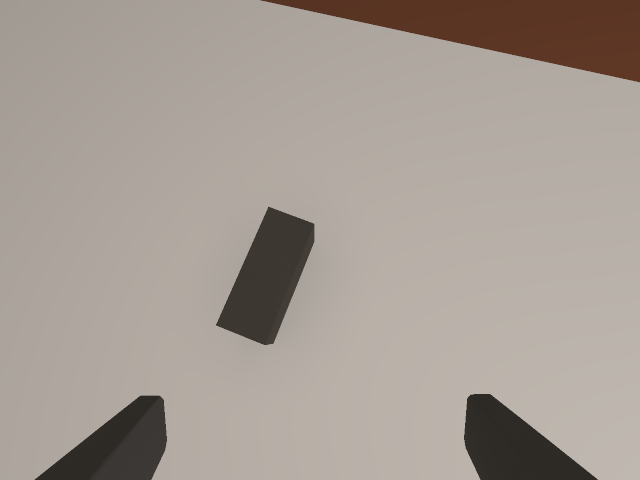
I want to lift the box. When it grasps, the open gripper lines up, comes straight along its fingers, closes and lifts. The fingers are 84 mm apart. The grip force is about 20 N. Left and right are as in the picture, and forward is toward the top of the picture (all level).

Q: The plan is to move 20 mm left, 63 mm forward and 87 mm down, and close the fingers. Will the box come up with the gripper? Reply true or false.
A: true

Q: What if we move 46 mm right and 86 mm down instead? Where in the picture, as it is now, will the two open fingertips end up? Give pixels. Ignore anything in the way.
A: (323, 382) and (490, 382)

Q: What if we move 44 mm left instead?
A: (5, 420) and (308, 418)

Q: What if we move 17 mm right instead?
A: (228, 419) and (527, 418)

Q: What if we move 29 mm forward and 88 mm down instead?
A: (235, 324) and (396, 323)

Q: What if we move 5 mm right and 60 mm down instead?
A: (231, 390) and (424, 389)

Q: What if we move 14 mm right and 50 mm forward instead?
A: (226, 245) and (494, 245)

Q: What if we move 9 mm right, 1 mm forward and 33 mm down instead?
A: (226, 396) and (455, 395)

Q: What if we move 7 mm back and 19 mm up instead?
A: (130, 471) and (500, 468)
